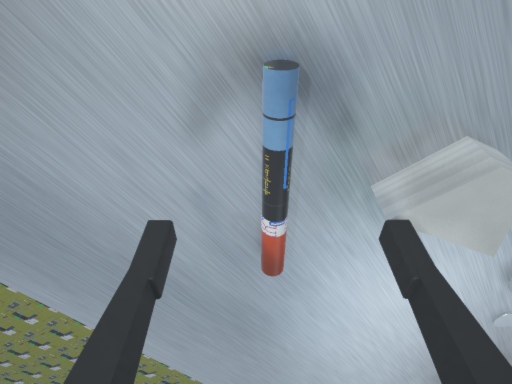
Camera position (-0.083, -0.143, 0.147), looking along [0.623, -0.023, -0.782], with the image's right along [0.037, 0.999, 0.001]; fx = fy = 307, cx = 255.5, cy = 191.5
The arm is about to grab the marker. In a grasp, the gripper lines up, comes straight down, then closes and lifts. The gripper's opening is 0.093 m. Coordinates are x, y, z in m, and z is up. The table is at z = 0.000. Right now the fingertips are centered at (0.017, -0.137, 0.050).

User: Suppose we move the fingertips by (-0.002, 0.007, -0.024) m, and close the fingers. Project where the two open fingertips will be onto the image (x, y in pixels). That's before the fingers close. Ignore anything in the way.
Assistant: (197, 192) and (379, 192)

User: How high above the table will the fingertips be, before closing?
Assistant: 0.025 m

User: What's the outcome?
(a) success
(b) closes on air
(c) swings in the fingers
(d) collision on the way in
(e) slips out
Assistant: b

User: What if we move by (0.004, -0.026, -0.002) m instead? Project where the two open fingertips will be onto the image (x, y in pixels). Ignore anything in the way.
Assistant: (123, 235) and (322, 234)

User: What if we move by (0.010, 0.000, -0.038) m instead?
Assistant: (192, 193) and (355, 193)

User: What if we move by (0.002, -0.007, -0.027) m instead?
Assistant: (172, 196) and (349, 196)

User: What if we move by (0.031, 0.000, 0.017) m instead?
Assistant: (181, 302) and (378, 302)

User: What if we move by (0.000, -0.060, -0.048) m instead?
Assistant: (89, 173) and (250, 173)

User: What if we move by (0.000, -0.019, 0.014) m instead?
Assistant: (123, 256) and (346, 256)

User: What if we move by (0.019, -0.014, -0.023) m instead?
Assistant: (166, 225) and (335, 224)
